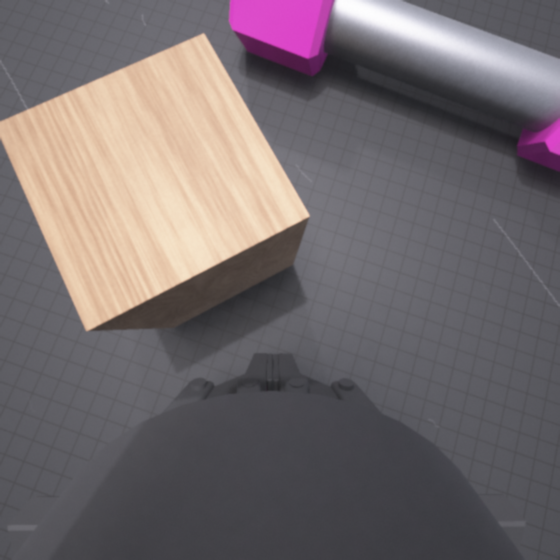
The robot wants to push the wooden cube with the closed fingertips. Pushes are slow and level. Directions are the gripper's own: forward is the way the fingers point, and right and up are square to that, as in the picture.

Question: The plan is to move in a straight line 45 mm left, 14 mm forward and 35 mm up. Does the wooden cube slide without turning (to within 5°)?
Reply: No.

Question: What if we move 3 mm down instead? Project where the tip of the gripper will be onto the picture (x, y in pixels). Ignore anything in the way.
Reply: (272, 376)

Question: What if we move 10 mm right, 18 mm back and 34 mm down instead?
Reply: (299, 481)

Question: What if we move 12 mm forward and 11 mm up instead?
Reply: (273, 330)

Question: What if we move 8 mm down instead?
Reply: (272, 387)
